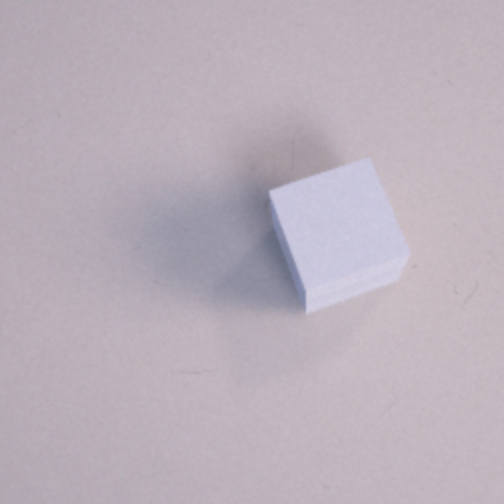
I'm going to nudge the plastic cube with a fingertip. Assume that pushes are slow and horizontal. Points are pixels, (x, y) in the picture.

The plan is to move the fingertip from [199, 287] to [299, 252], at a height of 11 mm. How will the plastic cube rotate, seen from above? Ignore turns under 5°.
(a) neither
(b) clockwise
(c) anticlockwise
a
